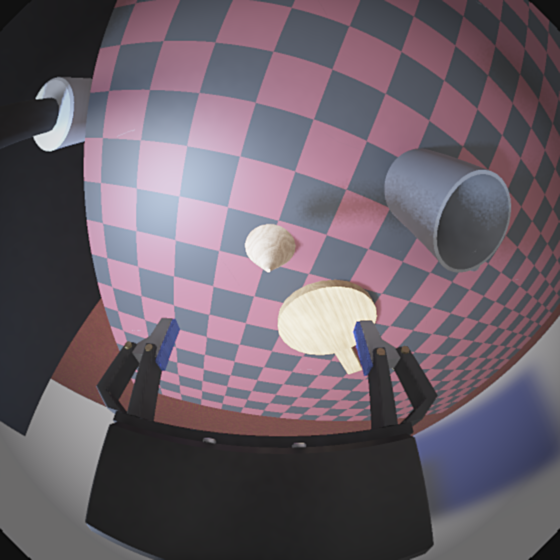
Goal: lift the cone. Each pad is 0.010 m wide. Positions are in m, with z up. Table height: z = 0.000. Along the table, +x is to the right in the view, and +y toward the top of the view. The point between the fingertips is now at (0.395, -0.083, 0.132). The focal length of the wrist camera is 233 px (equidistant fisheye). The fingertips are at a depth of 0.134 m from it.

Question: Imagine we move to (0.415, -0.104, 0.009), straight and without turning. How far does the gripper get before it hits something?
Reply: All the way

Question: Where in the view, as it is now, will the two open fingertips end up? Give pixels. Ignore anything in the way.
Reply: (240, 252) and (340, 252)

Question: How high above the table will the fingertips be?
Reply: 0.009 m

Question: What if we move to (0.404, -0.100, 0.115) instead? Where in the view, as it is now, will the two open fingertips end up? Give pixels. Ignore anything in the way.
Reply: (204, 323) and (356, 324)

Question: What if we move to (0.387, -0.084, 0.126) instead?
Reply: (171, 317) and (339, 320)

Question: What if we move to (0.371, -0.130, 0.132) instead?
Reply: (170, 362) and (308, 369)

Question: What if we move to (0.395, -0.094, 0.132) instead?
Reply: (183, 335) and (350, 337)

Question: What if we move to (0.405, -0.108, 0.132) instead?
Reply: (203, 349) and (360, 349)

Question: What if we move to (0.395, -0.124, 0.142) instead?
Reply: (191, 372) and (343, 375)

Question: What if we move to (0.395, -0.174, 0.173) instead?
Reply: (202, 431) and (334, 435)

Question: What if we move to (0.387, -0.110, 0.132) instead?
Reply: (180, 349) and (334, 353)
